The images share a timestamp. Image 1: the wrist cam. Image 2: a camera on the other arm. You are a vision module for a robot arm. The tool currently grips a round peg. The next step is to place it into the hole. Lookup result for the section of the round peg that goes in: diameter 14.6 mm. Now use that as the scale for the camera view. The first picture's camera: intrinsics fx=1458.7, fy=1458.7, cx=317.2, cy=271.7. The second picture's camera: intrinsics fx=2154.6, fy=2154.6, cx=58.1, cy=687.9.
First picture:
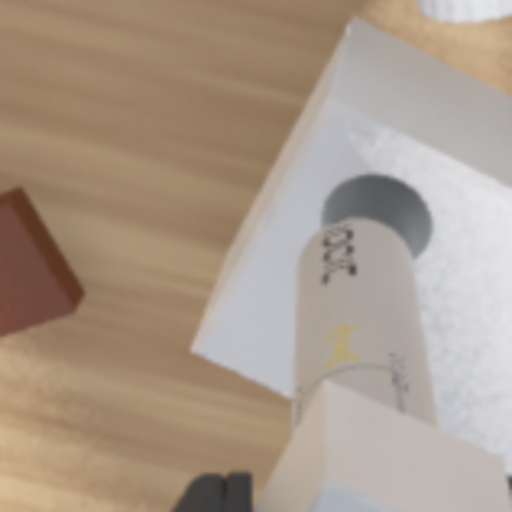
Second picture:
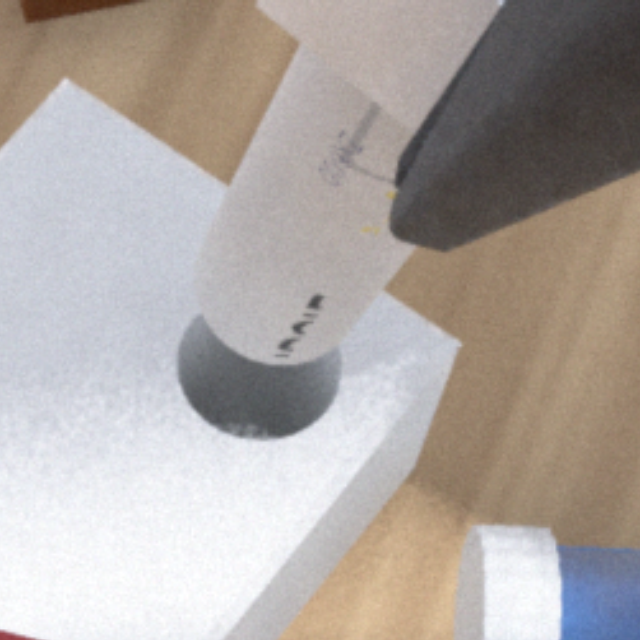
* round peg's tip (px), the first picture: [355, 273]
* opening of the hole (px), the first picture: [376, 223]
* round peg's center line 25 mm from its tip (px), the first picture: [360, 363]
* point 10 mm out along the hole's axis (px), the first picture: [367, 262]
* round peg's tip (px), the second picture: [278, 281]
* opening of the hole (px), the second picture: [259, 365]
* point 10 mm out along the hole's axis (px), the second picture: [269, 311]
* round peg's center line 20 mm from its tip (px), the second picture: [335, 192]
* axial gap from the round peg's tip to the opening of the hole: 13.2 mm
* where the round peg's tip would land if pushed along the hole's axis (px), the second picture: [264, 353]
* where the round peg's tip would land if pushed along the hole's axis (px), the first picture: [367, 221]
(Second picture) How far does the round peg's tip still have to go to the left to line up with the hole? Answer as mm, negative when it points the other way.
0.3
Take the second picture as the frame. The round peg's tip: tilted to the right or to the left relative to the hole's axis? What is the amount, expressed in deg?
8 deg left
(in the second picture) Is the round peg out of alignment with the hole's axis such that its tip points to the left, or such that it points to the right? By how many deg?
8 deg left
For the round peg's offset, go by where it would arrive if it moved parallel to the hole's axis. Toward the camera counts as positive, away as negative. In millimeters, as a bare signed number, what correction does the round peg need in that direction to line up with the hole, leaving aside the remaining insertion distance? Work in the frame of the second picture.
1.2
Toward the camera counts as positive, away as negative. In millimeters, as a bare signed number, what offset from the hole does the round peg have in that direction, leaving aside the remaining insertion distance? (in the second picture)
-1.2
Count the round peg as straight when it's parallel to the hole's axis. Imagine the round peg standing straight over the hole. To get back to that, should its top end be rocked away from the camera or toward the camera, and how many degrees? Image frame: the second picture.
Away from the camera, 8 degrees.
